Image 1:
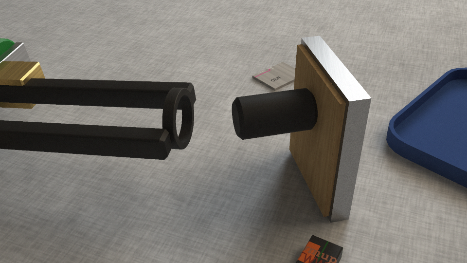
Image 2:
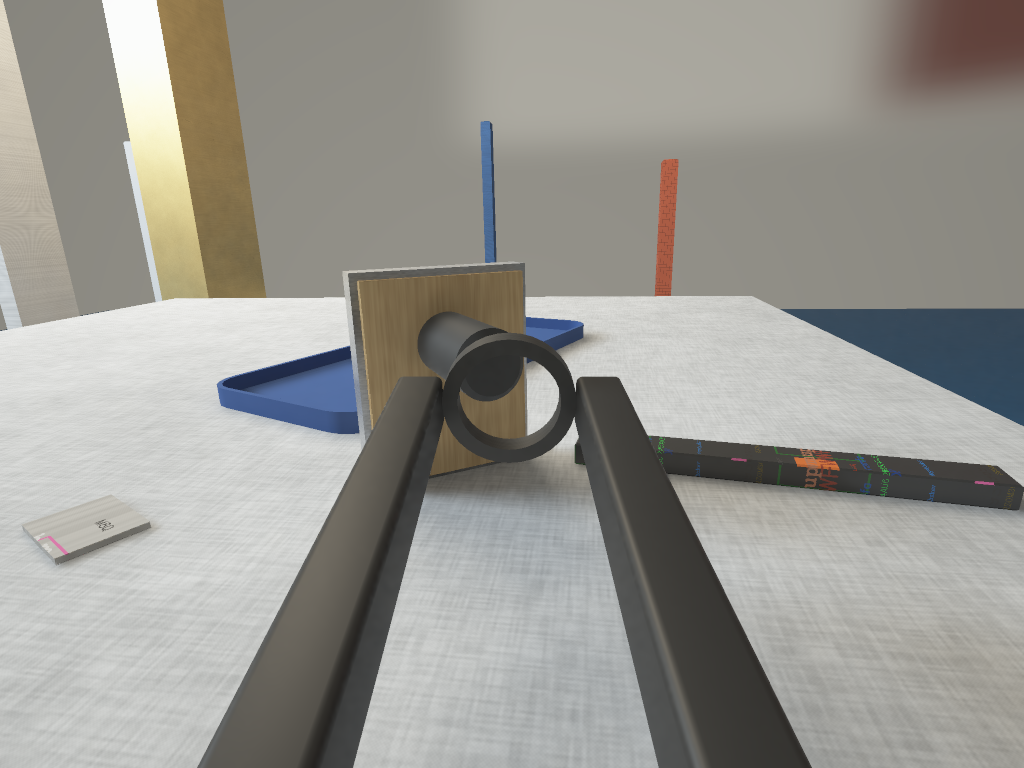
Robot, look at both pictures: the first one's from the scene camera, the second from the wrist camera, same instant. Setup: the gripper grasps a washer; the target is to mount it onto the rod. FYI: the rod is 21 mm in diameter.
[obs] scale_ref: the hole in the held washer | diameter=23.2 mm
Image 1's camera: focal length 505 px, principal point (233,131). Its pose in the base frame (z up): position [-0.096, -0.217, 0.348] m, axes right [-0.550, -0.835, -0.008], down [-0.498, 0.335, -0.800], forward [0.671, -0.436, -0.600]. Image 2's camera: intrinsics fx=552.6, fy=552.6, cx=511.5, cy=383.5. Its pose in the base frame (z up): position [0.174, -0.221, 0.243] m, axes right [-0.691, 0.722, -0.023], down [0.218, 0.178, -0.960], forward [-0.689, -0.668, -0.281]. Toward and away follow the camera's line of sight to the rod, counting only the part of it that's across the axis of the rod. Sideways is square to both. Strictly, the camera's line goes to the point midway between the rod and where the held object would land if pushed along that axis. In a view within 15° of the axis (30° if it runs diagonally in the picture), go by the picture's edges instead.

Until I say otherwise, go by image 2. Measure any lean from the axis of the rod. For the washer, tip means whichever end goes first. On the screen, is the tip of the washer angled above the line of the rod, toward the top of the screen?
Yes

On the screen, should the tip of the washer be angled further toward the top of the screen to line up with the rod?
No

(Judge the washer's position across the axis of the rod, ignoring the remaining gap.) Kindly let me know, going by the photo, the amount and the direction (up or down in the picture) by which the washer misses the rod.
Down, 4 mm

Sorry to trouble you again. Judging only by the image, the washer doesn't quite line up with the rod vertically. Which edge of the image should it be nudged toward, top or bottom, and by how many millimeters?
Top, 4 mm

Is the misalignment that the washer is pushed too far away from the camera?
No

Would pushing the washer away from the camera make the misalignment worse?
No

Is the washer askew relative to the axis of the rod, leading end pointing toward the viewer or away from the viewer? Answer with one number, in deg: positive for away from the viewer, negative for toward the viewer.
19

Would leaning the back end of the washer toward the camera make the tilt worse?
Yes

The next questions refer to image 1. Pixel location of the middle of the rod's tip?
(235,119)

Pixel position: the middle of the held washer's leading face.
(184,118)

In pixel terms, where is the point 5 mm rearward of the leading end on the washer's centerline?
(174,118)

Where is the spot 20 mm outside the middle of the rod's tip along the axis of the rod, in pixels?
(195,124)

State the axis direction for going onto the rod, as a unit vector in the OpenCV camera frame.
[0.97, -0.14, 0.18]

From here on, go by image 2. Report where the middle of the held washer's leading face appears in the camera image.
(509,394)

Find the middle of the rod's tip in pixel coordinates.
(493,366)

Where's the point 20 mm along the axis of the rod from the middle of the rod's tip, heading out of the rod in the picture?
(526,384)

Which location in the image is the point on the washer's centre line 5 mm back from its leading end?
(509,403)

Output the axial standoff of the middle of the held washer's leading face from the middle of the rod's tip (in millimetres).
24 mm

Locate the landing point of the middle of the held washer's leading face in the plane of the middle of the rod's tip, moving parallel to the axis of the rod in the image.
(470,371)

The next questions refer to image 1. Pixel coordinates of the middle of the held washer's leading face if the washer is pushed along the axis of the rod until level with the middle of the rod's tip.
(232,112)

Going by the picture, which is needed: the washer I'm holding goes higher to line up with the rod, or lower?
lower

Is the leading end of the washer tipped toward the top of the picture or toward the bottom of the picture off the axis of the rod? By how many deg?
down, 10°
